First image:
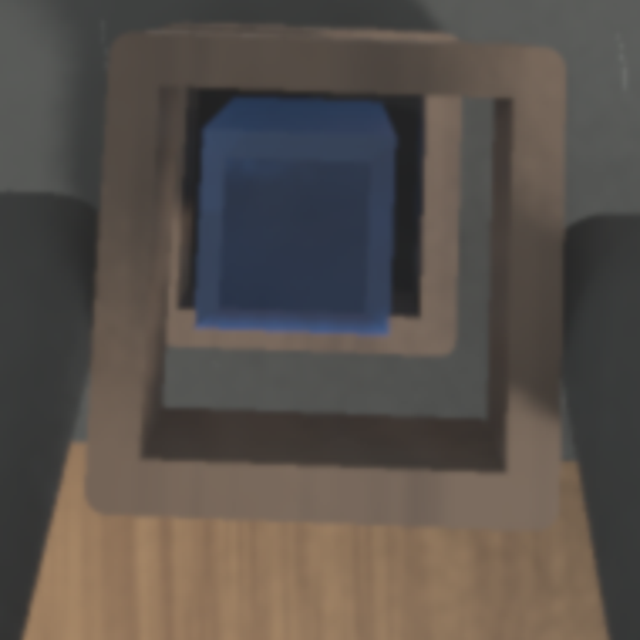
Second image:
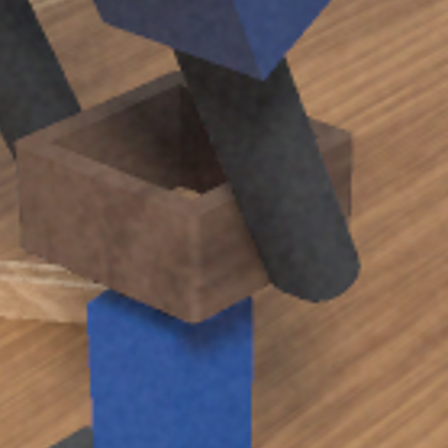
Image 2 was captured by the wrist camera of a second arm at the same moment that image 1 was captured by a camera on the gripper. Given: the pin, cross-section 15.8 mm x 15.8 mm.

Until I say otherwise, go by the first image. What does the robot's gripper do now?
It's lined up and straight, so guide it straight on.
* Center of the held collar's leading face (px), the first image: [330, 245]
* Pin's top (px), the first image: [295, 234]
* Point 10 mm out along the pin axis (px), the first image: [291, 254]
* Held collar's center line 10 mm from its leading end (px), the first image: [330, 265]
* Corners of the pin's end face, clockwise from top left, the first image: [225, 157], [370, 162], [365, 313], [218, 308]
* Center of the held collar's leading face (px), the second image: [186, 244]
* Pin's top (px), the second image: [169, 287]
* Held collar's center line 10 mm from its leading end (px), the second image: [185, 172]
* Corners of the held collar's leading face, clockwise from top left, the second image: [16, 248], [178, 170], [354, 239], [194, 327]
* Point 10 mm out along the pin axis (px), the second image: [167, 219]
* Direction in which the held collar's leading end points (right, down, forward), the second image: [0.00, 0.77, 0.63]
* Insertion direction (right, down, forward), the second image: [0.00, 0.77, 0.64]
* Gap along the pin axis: 7 mm
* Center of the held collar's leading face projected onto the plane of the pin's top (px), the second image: [187, 293]
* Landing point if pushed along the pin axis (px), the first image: [331, 231]
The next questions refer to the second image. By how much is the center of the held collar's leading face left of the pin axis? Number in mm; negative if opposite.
-2
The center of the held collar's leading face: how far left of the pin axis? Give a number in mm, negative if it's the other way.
-2
